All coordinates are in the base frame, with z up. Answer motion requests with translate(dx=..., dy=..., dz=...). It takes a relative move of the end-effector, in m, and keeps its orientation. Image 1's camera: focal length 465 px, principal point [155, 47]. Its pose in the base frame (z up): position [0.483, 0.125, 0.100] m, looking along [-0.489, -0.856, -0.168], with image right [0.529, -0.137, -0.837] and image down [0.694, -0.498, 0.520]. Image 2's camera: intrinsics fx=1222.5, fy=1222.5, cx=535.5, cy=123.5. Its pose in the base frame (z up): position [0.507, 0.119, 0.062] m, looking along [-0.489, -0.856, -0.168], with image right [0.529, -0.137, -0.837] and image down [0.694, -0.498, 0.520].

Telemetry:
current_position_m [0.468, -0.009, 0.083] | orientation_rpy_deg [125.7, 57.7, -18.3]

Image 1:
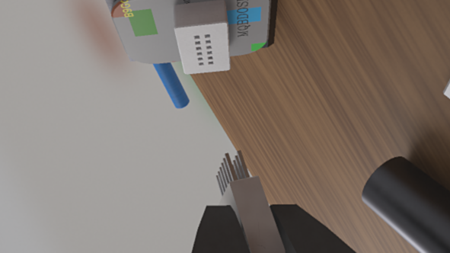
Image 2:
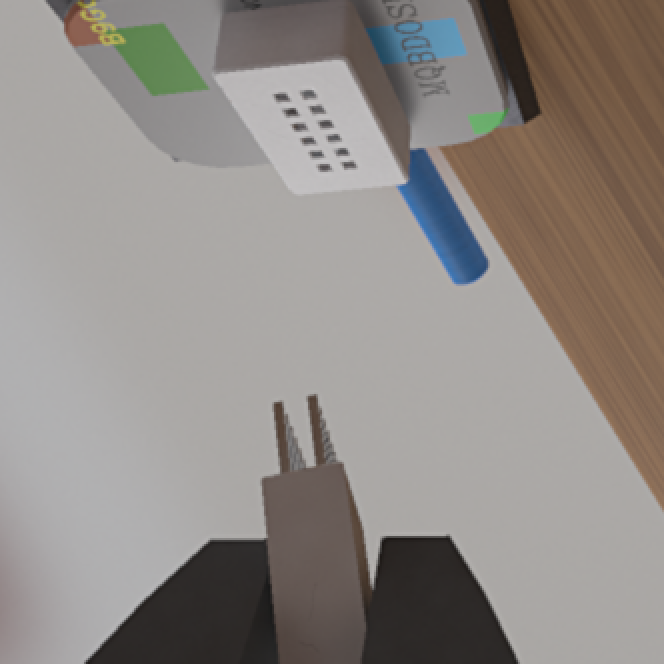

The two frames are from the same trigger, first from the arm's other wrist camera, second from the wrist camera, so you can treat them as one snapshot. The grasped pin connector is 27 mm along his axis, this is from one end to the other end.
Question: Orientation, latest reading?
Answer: [125.7, 57.7, -18.3]
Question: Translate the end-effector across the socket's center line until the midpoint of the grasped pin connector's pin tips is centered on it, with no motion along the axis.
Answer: translate(dx=-0.002, dy=-0.005, dz=0.003)
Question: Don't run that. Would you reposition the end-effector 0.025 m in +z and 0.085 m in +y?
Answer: translate(dx=0.000, dy=0.085, dz=0.025)
